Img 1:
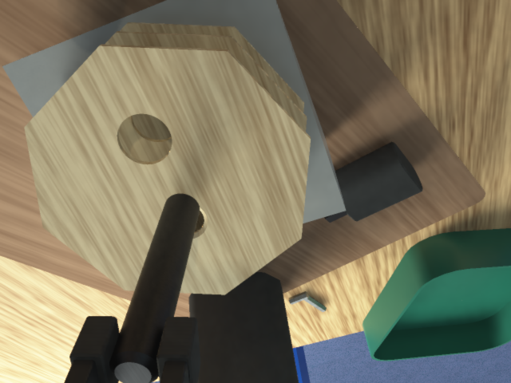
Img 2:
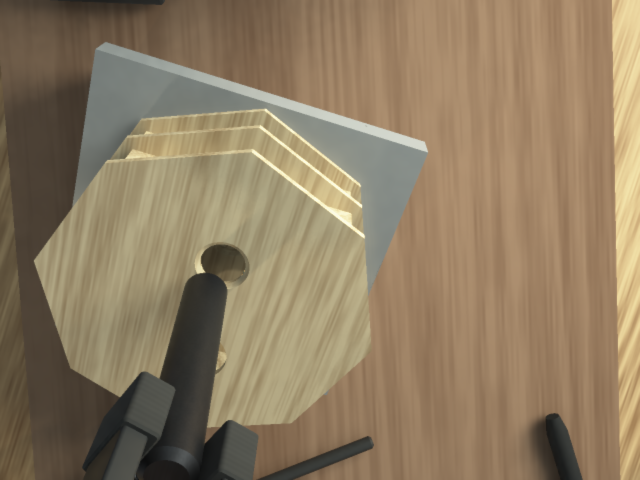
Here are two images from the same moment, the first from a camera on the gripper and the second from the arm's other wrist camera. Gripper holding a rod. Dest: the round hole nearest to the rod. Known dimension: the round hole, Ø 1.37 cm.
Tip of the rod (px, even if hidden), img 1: (183, 205)
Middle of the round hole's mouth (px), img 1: (185, 221)
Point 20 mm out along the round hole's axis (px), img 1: (177, 251)
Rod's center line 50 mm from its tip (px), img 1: (154, 303)
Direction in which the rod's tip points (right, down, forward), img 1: [0.05, -0.54, 0.84]
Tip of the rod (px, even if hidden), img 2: (206, 288)
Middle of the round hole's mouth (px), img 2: (222, 266)
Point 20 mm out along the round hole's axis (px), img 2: (210, 303)
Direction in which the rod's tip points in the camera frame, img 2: [-0.05, -0.44, 0.90]
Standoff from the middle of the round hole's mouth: 2.2 mm
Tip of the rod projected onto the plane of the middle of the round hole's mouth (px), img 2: (207, 284)
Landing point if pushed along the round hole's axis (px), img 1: (184, 202)
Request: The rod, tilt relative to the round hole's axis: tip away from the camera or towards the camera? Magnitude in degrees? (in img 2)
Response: Away, 3.5 degrees
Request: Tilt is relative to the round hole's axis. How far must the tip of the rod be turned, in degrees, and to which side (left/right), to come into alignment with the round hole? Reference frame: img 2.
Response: 3.0 degrees, right
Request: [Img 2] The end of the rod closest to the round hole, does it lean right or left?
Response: It leans left.
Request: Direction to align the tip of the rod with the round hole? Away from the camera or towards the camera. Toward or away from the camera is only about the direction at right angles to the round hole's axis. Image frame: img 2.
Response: Towards
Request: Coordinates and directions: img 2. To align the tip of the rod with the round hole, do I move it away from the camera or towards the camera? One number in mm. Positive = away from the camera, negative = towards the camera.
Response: -7.8
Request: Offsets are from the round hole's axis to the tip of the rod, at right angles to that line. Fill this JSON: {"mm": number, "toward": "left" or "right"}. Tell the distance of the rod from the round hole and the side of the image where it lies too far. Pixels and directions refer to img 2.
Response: {"mm": 2.5, "toward": "left"}
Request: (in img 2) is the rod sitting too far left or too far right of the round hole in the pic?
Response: too far left
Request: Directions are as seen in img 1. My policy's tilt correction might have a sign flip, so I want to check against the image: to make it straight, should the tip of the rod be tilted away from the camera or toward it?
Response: The tip should be tilted away from the camera.
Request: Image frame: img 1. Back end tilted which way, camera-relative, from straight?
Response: Away from the camera.
